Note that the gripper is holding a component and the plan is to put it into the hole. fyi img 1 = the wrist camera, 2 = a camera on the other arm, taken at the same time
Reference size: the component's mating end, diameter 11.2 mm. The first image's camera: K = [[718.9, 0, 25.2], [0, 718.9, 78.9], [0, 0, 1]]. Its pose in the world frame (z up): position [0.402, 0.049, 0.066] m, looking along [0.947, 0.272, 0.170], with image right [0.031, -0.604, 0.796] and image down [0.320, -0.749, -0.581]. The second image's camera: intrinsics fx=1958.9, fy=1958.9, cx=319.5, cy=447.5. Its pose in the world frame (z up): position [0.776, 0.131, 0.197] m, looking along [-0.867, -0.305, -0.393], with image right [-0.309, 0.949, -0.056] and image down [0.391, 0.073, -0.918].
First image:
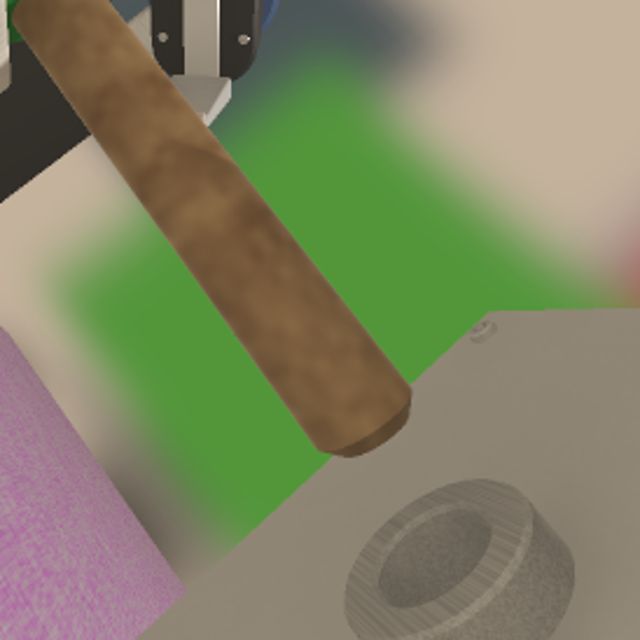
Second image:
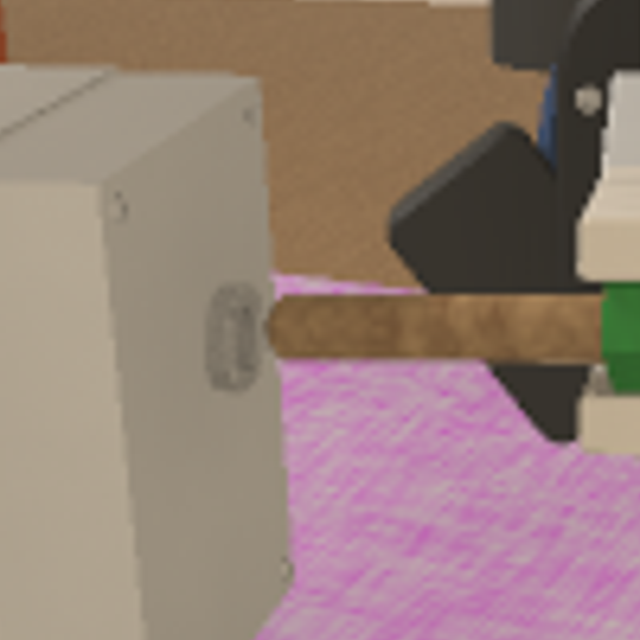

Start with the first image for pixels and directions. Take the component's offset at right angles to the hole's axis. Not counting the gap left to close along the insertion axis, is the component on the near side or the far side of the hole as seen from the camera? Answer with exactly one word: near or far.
far
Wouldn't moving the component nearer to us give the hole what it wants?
Yes
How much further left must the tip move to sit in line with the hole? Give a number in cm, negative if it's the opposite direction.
0.31
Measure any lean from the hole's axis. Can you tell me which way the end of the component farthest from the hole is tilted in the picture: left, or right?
Right
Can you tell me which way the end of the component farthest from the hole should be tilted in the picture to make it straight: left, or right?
Left
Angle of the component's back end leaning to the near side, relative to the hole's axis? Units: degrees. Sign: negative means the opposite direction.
-4
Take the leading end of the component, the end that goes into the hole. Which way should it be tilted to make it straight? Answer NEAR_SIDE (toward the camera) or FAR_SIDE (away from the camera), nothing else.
FAR_SIDE
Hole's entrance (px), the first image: [429, 552]
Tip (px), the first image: [374, 433]
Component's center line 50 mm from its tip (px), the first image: [88, 49]
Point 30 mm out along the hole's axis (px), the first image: [200, 271]
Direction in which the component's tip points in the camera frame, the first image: [0.54, 0.77, -0.33]
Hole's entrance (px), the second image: [247, 339]
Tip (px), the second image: [275, 328]
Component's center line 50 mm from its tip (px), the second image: [562, 328]
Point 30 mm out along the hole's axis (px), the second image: [413, 349]
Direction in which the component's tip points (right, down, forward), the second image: [-0.93, -0.02, 0.38]
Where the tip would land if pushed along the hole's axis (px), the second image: [234, 326]
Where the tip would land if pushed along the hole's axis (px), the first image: [431, 502]
